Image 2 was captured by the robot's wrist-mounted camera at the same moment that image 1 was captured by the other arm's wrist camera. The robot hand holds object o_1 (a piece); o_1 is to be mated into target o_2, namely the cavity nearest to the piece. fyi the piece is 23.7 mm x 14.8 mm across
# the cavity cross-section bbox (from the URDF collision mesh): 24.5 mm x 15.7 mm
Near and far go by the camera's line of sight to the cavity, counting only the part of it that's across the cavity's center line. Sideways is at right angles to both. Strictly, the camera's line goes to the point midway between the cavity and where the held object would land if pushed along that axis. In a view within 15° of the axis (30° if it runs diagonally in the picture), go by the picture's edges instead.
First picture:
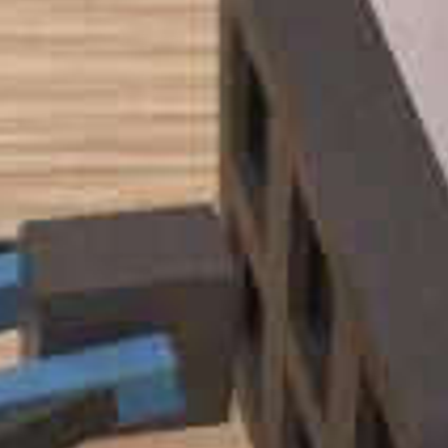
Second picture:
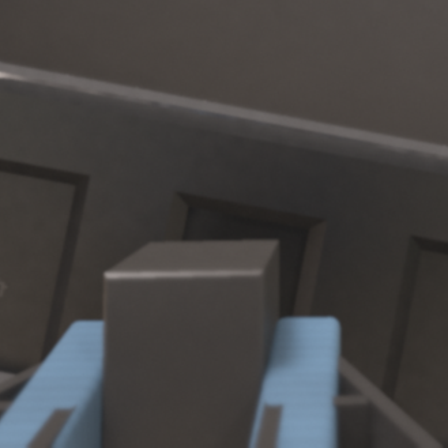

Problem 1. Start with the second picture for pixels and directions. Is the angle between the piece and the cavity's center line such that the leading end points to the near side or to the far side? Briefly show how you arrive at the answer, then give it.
Leading end at [214, 347]
20 mm back along its center line: [189, 393]
If it were straight, that would be at [189, 413]
The difference has a component of 19.2 px to the near side
At about 10.69 px/mm, that's 19.2 / 10.69 = 1.8 mm
Its rear end leans asin(1.8 / 20) = 5° that way, so its leading end points to the far side
Answer: far side
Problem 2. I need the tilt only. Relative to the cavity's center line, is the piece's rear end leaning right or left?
left
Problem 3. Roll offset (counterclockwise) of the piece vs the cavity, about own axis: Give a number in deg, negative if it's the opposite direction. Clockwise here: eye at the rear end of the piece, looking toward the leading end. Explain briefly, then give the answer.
Across its leading end, its midline runs from [149, 348] to [279, 345]
Matched to the cavity, that would run from [151, 334] to [278, 359]
So it's rolled about 11° counterclockwise
Answer: +11
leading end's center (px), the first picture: [221, 313]
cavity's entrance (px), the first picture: [309, 299]
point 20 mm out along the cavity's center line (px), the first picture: [153, 328]
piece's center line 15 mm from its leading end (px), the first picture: [103, 326]
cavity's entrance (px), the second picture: [228, 318]
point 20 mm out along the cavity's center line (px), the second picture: [208, 373]
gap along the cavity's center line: 11.3 mm
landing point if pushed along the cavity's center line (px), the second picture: [225, 318]
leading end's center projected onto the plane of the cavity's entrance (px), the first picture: [308, 297]
